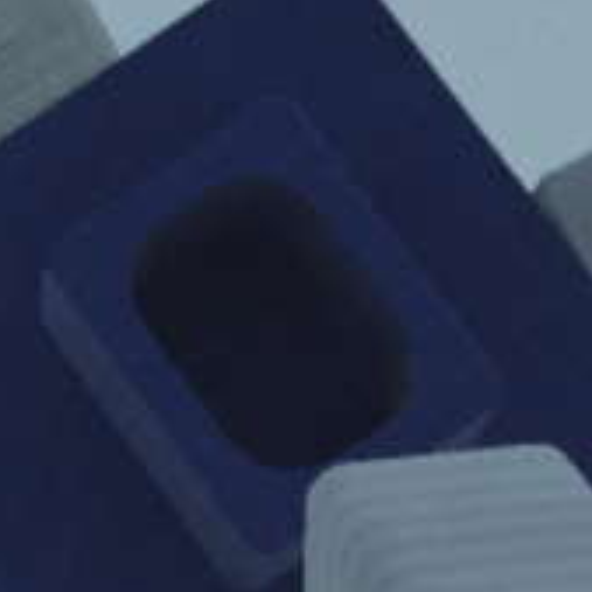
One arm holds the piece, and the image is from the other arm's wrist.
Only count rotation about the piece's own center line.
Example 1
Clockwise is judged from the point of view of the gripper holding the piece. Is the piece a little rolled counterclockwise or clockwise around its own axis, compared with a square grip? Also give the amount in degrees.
Clockwise, 8 degrees
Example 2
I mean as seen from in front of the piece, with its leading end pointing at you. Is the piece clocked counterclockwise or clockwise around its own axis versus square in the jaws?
Counterclockwise
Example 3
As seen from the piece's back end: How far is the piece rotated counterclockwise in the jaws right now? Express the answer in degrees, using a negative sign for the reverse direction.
-8
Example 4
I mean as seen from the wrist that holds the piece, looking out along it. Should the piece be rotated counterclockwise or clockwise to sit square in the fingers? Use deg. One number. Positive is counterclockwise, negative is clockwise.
8
